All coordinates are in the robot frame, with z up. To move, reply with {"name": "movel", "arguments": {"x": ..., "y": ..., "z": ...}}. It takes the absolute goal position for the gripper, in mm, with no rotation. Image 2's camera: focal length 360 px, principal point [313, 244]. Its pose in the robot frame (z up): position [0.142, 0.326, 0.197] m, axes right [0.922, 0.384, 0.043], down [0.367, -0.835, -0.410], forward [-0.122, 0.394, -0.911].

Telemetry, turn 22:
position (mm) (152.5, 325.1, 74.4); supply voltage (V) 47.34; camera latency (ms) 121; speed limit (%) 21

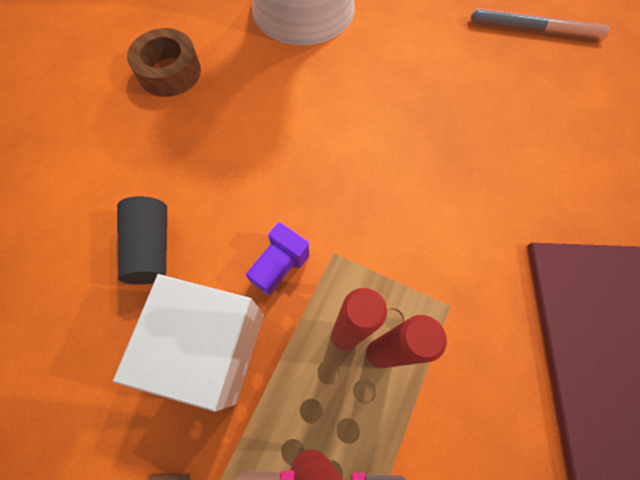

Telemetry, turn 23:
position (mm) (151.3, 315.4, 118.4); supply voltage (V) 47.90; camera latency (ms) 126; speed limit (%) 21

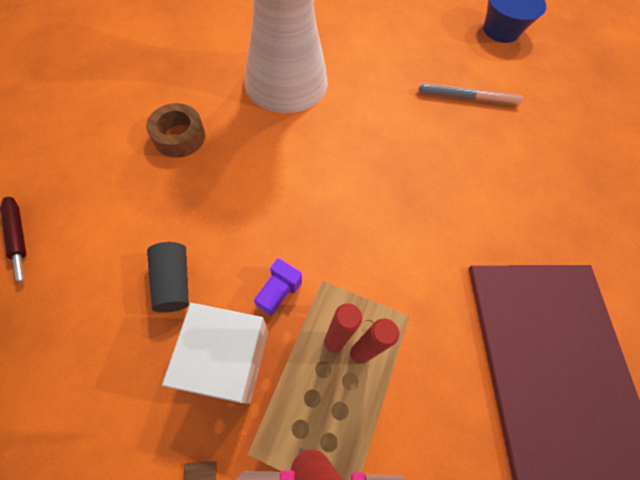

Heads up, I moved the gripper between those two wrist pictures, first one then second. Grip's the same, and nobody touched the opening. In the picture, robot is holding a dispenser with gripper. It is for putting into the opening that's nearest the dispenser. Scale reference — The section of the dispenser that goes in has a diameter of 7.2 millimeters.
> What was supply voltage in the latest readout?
47.90 V

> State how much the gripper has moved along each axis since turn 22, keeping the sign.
(-1.2, -9.7, 44.0)
